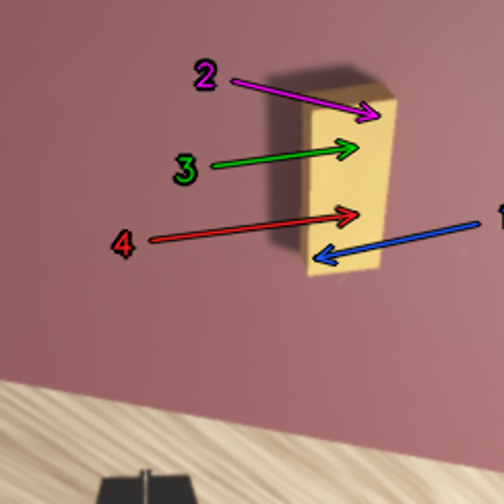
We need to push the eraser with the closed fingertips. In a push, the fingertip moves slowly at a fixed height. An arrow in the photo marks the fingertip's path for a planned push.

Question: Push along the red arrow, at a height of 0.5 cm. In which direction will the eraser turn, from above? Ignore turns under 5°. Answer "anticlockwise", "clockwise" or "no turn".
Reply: anticlockwise

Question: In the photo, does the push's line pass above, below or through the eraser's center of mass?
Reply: Below it

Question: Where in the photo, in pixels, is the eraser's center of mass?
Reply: [343, 185]

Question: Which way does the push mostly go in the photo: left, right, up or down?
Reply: right

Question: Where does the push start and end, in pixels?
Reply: From [151, 240] to [355, 214]
